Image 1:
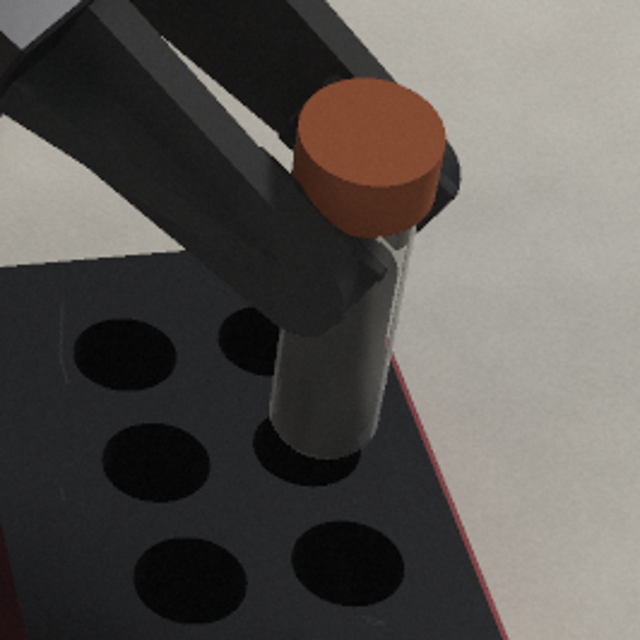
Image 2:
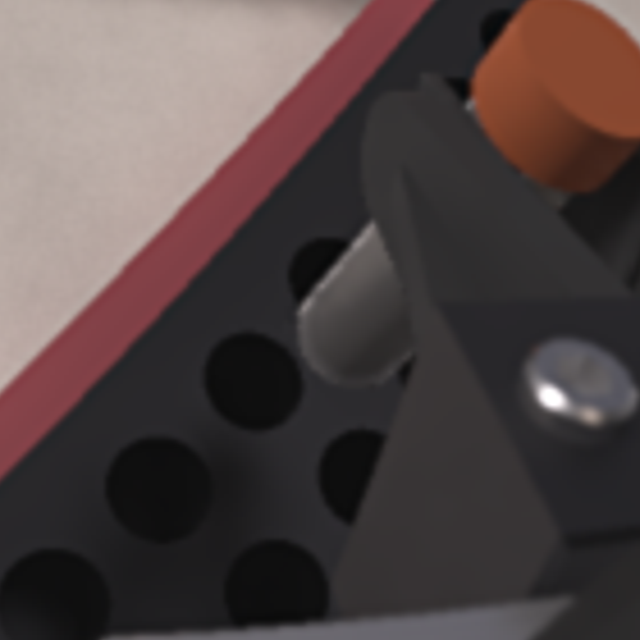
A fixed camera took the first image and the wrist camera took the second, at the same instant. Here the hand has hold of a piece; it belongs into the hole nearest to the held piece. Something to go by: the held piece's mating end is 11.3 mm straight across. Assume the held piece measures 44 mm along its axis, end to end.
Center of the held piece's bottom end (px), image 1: (322, 418)
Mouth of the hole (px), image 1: (347, 563)
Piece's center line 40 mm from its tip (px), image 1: (367, 159)
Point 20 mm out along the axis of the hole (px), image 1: (369, 432)
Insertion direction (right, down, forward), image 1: [-0.03, 0.79, 0.61]
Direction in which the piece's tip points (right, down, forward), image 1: [-0.02, 0.70, 0.72]
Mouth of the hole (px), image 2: (253, 381)
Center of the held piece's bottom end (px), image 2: (344, 342)
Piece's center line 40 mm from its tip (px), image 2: (566, 94)
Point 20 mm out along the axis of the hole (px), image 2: (311, 307)
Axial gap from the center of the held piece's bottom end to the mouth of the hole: 21.3 mm
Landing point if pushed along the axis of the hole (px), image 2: (277, 416)
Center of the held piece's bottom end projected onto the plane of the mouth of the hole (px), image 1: (302, 558)

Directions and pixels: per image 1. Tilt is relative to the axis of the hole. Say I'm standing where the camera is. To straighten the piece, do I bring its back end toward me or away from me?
Away
